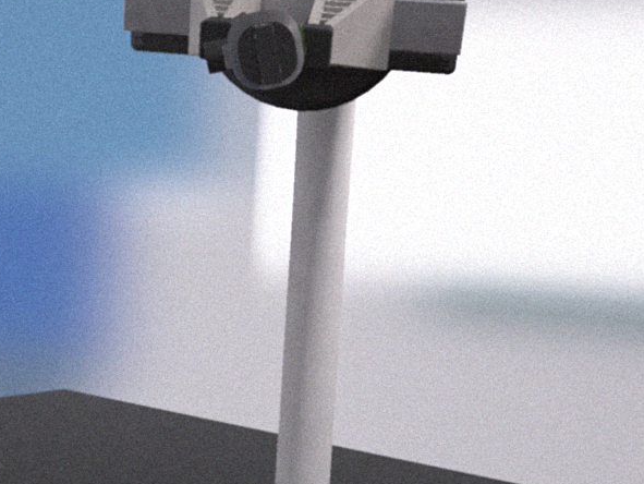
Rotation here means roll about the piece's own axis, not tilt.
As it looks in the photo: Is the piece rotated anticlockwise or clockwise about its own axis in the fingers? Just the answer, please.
anticlockwise
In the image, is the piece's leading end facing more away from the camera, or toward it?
toward
